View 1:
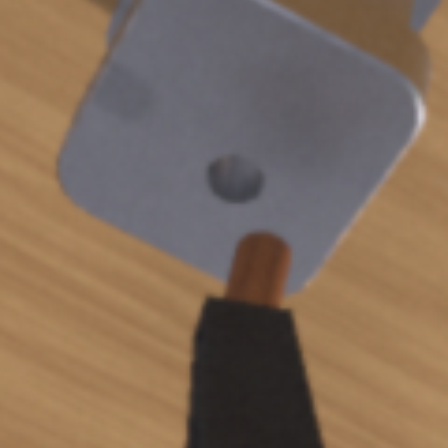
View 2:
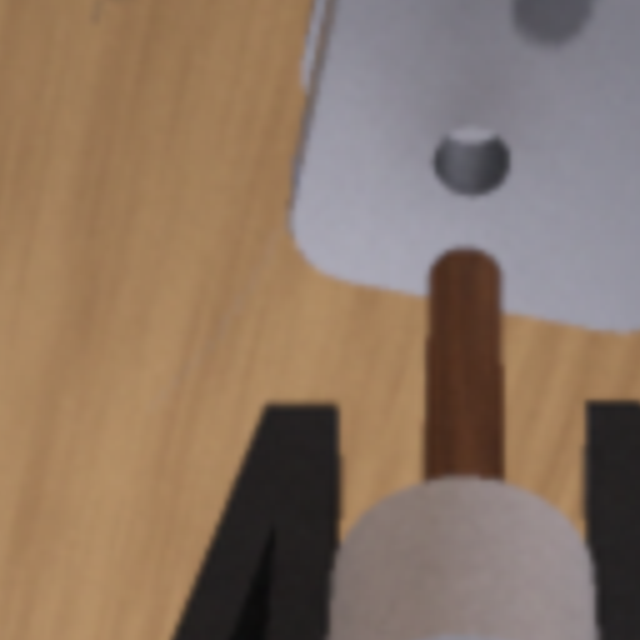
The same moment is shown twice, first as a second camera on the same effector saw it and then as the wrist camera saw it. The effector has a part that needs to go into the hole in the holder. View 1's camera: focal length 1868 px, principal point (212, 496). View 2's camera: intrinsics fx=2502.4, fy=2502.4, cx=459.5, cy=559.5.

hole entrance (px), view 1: (235, 179)
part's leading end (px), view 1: (263, 253)
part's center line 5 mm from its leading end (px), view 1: (254, 292)
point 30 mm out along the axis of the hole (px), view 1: (168, 416)
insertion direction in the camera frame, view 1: [0.17, -0.71, 0.68]
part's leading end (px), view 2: (465, 278)
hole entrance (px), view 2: (472, 162)
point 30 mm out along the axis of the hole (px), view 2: (475, 426)
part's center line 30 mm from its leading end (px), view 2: (463, 571)
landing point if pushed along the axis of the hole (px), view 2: (464, 216)
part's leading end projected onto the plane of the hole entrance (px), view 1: (277, 197)
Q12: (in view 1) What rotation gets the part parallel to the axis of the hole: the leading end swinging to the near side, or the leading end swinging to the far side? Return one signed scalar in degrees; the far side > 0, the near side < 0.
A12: 0
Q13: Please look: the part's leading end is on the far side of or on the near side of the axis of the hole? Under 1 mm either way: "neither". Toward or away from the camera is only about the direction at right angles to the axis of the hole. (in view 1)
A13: neither
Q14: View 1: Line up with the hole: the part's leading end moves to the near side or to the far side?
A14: near side
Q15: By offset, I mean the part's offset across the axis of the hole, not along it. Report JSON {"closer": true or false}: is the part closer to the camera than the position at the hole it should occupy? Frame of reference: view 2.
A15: {"closer": false}
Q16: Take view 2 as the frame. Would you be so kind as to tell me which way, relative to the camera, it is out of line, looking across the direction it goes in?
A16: Away from the camera
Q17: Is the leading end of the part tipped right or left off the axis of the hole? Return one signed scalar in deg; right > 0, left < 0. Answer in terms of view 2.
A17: 0
